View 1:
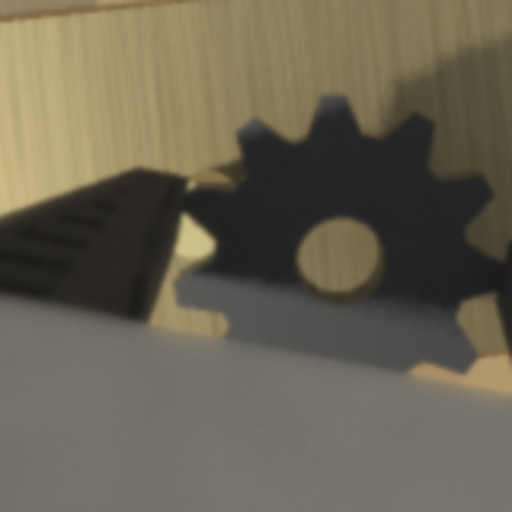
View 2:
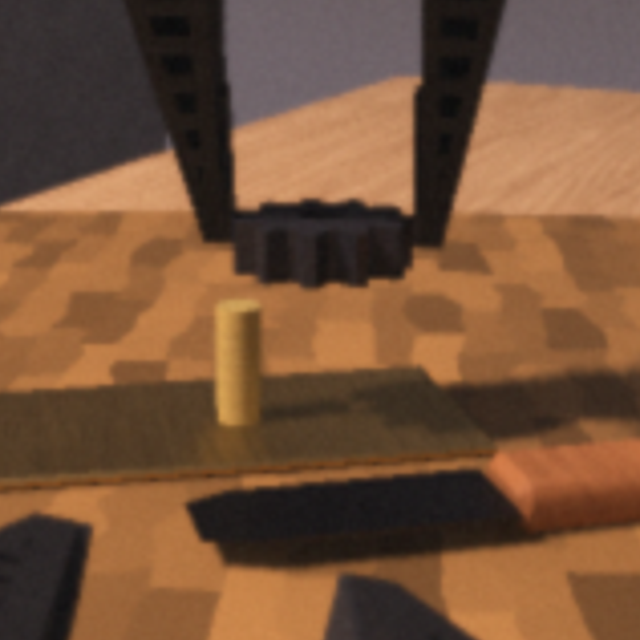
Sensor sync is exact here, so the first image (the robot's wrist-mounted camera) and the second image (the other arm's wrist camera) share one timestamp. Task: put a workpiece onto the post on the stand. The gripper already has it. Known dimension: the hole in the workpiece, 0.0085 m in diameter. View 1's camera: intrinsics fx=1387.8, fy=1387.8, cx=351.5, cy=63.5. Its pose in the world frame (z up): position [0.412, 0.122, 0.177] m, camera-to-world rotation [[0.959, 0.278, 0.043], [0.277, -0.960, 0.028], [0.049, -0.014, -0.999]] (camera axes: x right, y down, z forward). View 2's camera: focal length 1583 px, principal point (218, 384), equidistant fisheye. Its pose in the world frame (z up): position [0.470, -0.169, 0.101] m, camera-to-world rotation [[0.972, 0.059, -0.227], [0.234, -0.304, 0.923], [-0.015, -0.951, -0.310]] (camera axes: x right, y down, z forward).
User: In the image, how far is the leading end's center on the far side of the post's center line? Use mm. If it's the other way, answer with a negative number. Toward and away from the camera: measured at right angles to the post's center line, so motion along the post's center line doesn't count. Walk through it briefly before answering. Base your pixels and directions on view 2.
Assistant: Leading end at (322, 267), post at (238, 305)
Gap along the axis ≈ 7.4 mm
Pushed straight on, it lands at (322, 307)
Its miss has a component of 1.9 px towards the camera
Scale that way ≈ 1.43 px/mm
Offset = 1.9 / 1.43 = 1.3 mm
So: -1.3
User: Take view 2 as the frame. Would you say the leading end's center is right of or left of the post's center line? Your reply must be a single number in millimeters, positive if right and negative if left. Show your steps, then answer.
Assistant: Leading end at (322, 267), post at (238, 305)
Gap along the axis ≈ 7.4 mm
Pushed straight on, it lands at (322, 307)
Its miss has a component of 83.7 px right
Scale that way ≈ 5.46 px/mm
Offset = 83.7 / 5.46 = 15.3 mm
So: 15.3
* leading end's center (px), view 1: (337, 251)
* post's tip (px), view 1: (196, 220)
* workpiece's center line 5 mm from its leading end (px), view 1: (339, 256)
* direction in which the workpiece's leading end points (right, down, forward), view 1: [-0.05, 0.02, 1.00]
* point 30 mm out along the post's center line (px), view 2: (236, 144)
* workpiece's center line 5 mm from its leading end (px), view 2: (322, 240)
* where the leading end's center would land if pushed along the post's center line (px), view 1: (334, 242)
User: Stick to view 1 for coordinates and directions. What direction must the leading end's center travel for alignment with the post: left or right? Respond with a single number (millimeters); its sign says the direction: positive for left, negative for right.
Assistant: 15.2
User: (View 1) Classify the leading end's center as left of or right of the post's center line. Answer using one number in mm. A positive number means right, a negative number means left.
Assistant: 15.2
